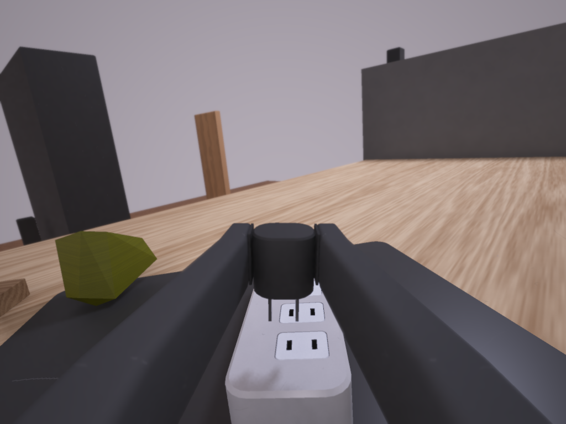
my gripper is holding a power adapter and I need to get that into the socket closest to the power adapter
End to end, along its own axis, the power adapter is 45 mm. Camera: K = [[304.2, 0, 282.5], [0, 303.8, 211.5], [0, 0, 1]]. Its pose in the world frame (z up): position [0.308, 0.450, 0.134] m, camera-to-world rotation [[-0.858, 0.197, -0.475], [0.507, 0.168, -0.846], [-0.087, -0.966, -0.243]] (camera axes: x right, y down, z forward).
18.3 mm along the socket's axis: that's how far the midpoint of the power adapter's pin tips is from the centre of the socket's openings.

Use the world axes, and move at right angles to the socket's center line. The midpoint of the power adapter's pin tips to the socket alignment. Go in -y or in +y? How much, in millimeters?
0.8 mm +y
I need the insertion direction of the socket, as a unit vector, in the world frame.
[0.00, 0.00, -1.00]
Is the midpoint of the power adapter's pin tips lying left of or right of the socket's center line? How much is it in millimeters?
7.8 mm left
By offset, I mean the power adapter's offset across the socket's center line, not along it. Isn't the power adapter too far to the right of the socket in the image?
No
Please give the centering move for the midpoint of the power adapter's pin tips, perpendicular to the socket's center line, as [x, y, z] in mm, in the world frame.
[-8.4, 0.8, 0.0]
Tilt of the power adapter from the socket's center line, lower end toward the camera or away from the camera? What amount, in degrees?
2° away
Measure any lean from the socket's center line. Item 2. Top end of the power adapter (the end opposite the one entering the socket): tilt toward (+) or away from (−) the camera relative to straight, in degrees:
2°
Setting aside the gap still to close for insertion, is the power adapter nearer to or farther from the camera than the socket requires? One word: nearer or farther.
nearer
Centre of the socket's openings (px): [301, 344]
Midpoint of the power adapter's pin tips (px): [283, 318]
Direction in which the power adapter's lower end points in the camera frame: [0.00, 0.96, 0.27]
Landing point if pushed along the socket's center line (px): [286, 350]
